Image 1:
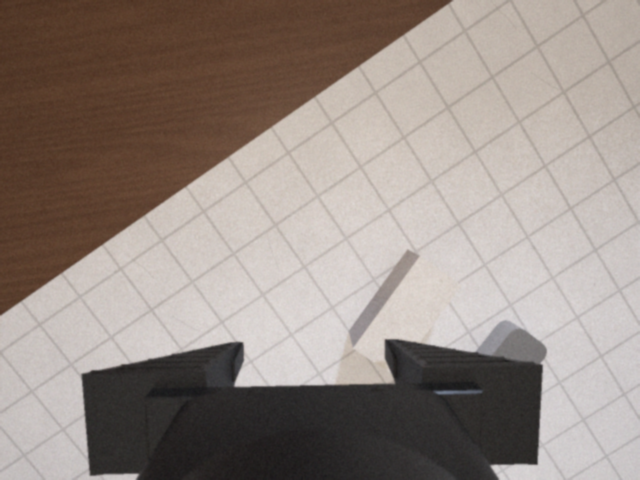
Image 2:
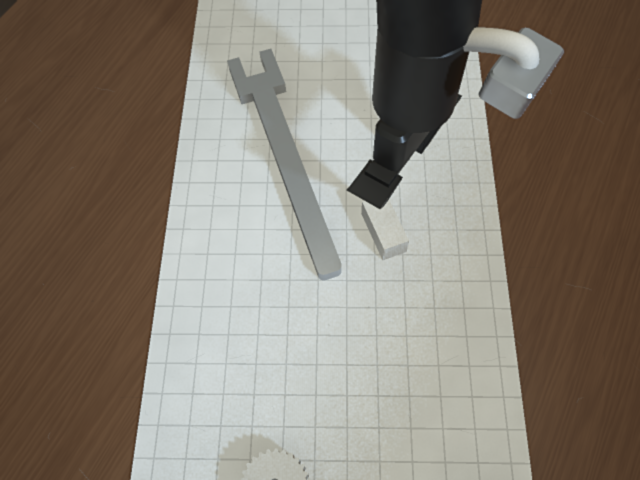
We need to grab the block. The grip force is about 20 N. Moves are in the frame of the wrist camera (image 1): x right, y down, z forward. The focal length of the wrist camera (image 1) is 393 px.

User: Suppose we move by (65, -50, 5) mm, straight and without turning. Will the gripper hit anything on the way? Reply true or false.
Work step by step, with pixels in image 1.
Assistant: Path of the gripper's tip: (314, 349) to (466, 229)
Height above the table: 31 mm to 22 mm
Nothing is in the way.
Answer: false
